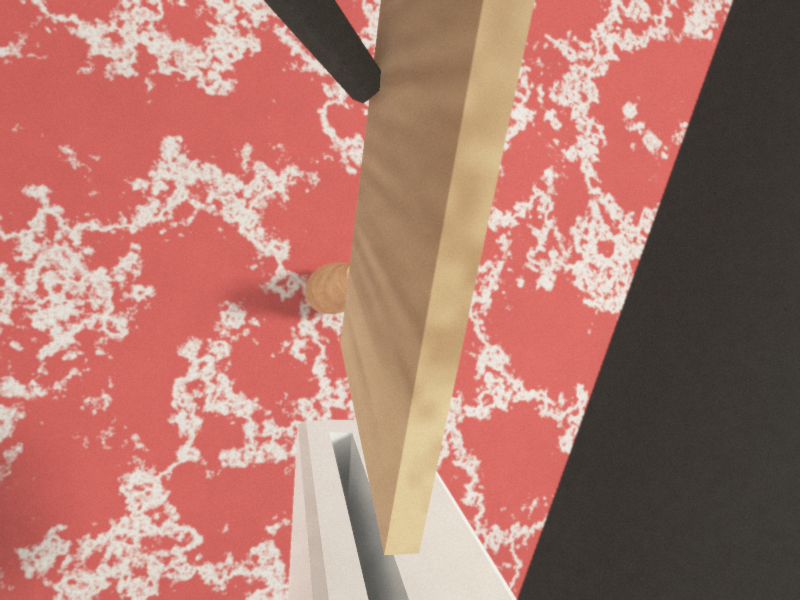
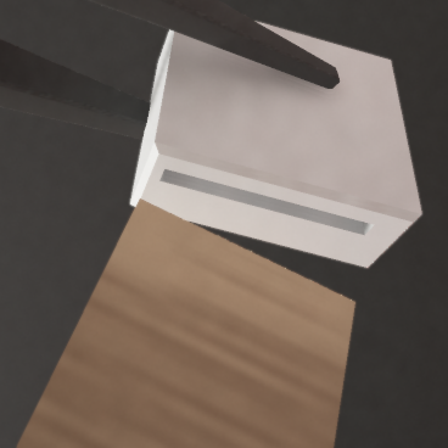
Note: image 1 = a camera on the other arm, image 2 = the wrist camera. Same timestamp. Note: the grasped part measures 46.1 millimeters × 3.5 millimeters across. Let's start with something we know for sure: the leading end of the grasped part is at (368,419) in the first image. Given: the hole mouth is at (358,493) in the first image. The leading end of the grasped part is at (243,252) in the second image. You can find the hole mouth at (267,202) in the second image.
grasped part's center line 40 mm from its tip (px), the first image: (412,117)
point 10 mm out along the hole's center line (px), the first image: (363,431)
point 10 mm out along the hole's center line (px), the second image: (266,243)
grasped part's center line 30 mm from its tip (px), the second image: (196,399)
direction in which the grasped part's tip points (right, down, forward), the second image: [0.35, -0.62, 0.70]
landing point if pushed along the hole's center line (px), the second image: (245,196)
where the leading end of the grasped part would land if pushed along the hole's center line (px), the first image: (361,512)
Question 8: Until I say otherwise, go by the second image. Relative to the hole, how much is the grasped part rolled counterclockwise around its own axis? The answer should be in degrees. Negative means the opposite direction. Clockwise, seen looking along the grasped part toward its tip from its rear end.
0.0
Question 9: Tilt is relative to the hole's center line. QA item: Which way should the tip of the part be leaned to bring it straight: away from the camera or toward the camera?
The tip should be leaned 3.5° toward the camera.
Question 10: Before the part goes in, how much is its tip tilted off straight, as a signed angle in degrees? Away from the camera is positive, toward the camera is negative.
+3.5°
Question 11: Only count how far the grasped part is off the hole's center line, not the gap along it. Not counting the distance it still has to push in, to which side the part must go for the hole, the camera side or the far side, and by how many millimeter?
To the far side, 2.0 mm.
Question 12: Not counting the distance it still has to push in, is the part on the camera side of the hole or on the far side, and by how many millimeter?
On the camera side, 2.0 mm.
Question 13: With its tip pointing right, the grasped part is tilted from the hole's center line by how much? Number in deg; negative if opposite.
+12.7
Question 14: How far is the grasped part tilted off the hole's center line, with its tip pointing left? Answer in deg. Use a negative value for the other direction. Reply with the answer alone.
-12.7
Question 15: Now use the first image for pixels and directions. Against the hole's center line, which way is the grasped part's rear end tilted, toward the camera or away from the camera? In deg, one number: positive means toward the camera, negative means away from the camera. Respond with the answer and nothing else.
+12.7
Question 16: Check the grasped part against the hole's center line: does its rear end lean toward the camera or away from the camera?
toward
